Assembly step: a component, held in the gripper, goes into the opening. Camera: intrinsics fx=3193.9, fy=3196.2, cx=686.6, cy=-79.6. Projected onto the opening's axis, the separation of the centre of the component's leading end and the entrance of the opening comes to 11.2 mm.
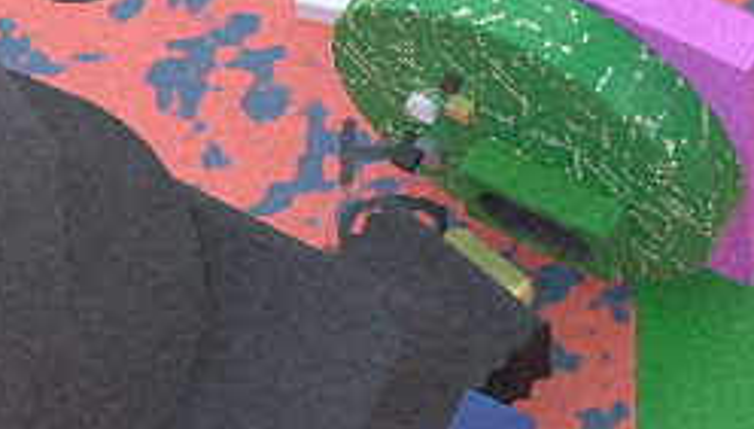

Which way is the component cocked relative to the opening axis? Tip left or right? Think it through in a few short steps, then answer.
Tip at [494, 261]
10 mm back along its center line: [455, 299]
If it were straight, that would be at [466, 307]
The difference has a component of 13.2 px left
At about 5.71 px/mm, that's 13.2 / 5.71 = 2.3 mm
Its back end leans asin(2.3 / 10) = 13° that way, so its tip points right
=> right
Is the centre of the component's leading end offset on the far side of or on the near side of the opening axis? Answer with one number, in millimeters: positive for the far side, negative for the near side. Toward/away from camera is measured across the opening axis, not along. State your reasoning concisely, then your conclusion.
Tip at [494, 261], opening at [534, 227]
Gap along the axis ≈ 11.2 mm
Pushed straight in, it lands at [526, 211]
Its miss has a component of 8.9 px to the near side
Scale that way ≈ 2.04 px/mm
Offset = 8.9 / 2.04 = 4.4 mm
=> -4.4
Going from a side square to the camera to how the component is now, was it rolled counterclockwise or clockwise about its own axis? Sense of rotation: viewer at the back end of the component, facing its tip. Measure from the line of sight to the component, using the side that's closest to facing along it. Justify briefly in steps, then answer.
Across its tip, its midline runs from [455, 231] to [534, 293]
Square to the camera, that would run from [458, 223] to [531, 300]
So it's rolled about 22° counterclockwise
=> counterclockwise
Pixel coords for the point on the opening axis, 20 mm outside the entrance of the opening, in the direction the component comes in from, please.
[478, 317]
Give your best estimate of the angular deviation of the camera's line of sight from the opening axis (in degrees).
69
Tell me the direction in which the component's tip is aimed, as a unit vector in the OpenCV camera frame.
[0.65, -0.60, 0.46]
